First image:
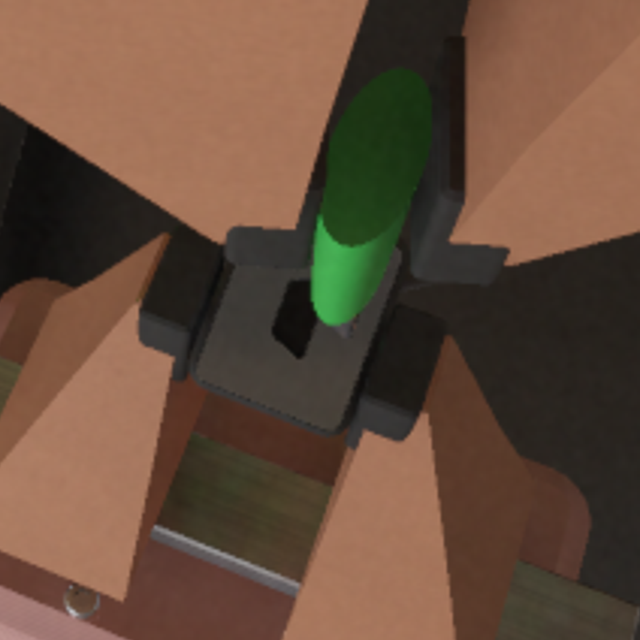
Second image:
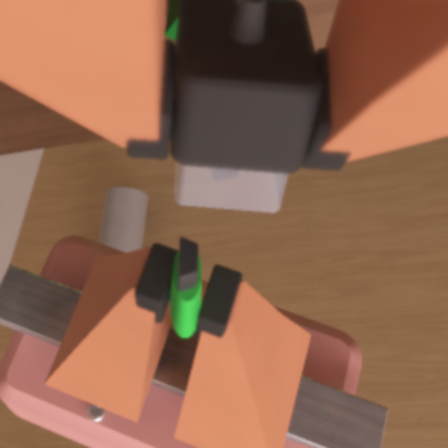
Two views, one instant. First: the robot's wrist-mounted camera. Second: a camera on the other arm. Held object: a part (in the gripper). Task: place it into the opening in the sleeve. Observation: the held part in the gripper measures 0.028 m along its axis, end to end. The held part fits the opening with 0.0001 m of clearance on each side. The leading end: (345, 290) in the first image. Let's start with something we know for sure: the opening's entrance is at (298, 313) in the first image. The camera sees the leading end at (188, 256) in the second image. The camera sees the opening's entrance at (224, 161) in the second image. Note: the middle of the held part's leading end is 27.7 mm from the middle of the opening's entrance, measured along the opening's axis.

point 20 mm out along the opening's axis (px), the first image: (298, 317)
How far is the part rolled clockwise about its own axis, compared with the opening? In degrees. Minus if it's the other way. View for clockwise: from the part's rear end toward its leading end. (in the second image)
0
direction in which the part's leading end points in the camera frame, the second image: [-0.05, -0.56, -0.83]
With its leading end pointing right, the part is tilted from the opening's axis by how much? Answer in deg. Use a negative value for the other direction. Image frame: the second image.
-1
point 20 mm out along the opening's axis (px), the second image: (209, 246)
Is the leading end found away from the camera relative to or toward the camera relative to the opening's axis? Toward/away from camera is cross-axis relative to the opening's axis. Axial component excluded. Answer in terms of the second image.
away
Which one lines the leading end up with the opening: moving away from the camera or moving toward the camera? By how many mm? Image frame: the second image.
3 mm toward
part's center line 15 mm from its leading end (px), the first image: (360, 224)
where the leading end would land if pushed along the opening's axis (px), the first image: (338, 289)
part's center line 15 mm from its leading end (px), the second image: (186, 284)
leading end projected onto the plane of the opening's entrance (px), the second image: (206, 144)
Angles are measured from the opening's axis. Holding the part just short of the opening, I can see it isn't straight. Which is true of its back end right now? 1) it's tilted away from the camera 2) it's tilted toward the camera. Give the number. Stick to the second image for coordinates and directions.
1
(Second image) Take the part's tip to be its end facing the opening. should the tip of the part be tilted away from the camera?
yes
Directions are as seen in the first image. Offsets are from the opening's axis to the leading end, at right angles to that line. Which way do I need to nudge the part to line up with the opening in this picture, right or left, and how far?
Left, 4 mm
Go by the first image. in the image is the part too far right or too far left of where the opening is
too far right
